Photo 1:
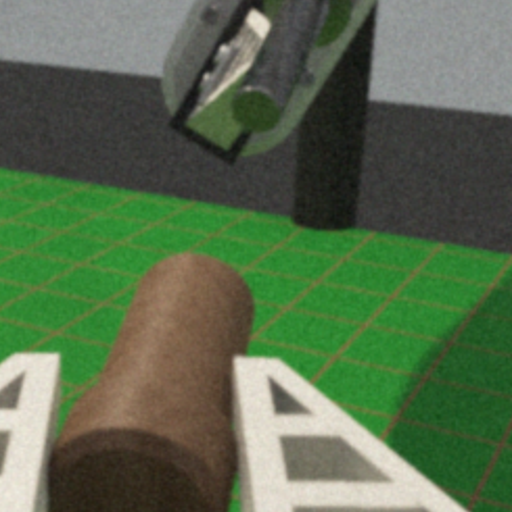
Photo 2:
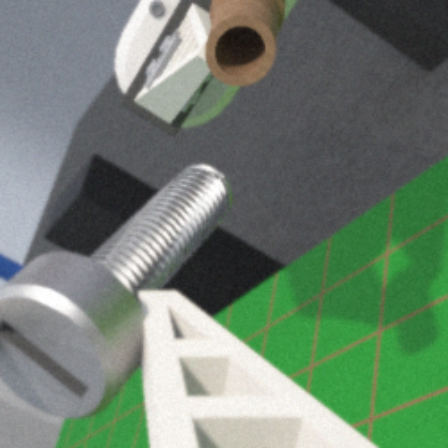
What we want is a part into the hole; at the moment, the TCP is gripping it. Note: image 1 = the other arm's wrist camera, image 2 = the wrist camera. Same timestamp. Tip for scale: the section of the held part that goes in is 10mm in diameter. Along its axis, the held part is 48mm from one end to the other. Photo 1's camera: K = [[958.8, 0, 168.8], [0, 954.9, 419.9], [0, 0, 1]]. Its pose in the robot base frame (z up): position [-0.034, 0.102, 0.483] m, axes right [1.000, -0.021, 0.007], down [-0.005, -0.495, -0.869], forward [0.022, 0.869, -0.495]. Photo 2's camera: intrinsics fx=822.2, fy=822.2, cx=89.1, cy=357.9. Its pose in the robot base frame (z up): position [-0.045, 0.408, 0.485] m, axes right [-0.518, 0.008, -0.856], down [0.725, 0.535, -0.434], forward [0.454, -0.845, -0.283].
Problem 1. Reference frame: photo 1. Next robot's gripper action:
Swing the part's tail end 5 deg left and 17 deg away from the camera, pivoting on its tip. Shift the part 1.5 mm away from the camera. Then guide it straight in.
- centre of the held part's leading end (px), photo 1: (255, 111)
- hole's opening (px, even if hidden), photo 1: (194, 307)
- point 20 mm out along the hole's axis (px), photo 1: (216, 239)
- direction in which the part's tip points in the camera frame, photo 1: [-0.33, 0.75, -0.57]
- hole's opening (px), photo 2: (239, 51)
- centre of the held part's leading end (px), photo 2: (204, 193)
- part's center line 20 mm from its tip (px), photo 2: (147, 251)
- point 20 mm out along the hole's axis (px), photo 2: (234, 83)
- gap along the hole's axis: 71.2 mm
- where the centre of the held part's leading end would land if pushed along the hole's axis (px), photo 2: (234, 48)
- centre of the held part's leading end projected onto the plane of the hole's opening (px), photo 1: (196, 298)
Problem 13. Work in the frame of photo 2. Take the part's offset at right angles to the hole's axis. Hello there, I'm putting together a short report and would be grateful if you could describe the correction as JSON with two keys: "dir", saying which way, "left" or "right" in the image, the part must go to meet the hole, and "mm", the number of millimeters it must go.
{"dir": "right", "mm": 1.4}
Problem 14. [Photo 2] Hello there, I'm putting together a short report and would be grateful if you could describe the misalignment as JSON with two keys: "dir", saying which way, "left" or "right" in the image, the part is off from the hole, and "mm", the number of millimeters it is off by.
{"dir": "left", "mm": 1.4}
